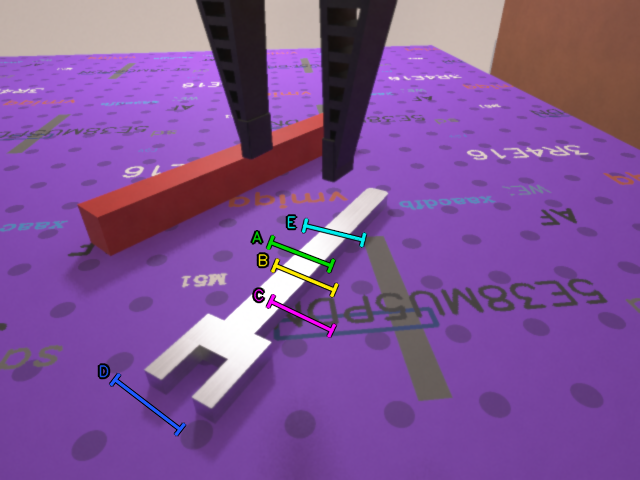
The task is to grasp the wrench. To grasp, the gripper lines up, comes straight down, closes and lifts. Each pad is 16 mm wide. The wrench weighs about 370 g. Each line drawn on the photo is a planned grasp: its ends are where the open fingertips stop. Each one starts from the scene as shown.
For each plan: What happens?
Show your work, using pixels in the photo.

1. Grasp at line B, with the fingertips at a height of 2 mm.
Open fingertips: (275, 265) and (334, 290)
Way in: clear.
The fingers overlap it by 8 mm from their tips.
Width at the pads: 18 mm
Once gripped, the pads press on it head-on.
Weight: about 370 g
Center of mass: (299, 274), 3 mm horizontally from the middle of where it's gripped
The pads can hold that.
Answer: It's held firmly, and lifts cleanly.

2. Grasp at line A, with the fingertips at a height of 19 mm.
Open fingertips: (270, 242) and (331, 265)
Way in: clear.
Between the pads: nothing. They close 8 mm short of it.
Answer: The fingers miss it, and close on air.
